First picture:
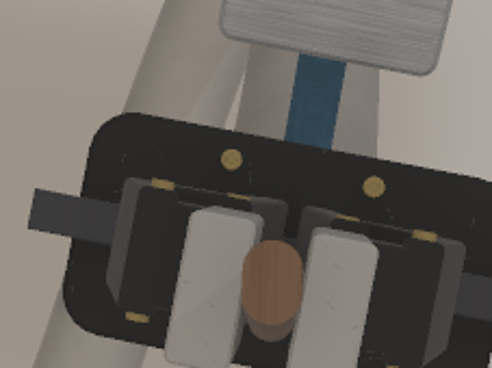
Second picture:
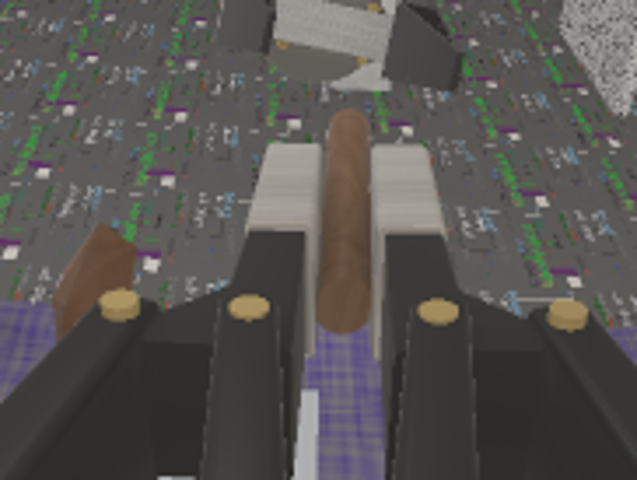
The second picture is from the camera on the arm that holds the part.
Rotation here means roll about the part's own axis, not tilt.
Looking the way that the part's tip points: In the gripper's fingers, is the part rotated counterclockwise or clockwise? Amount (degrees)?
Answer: 8.3 deg clockwise

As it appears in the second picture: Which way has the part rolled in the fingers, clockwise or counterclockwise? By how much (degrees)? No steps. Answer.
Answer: 8.3 deg clockwise

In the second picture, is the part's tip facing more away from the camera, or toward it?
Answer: away

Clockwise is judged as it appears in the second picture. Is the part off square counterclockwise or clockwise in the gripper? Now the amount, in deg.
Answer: 8.3 deg clockwise
